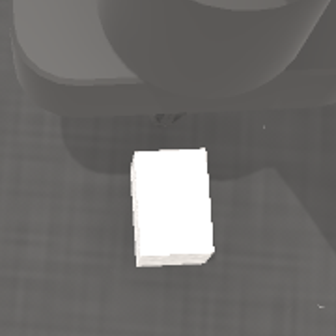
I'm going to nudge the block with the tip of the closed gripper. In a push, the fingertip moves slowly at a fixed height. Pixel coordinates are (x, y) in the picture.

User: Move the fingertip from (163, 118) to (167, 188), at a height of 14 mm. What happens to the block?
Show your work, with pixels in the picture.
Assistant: In the picture, it goes mostly down.
The center of mass is at (170, 208).
The push's line passes through the center of mass.
Pushing down, through the center of mass, slides it with almost no turn.
Answer: It slides along with almost no turn.
